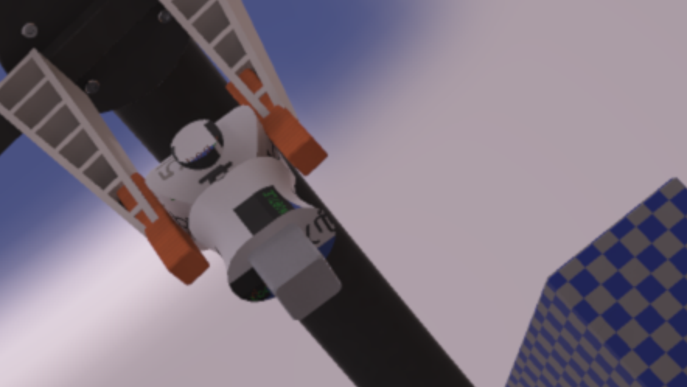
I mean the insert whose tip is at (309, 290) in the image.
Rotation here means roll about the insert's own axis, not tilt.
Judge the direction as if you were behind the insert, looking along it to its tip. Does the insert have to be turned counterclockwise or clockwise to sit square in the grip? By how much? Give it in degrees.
clockwise, 8.8°
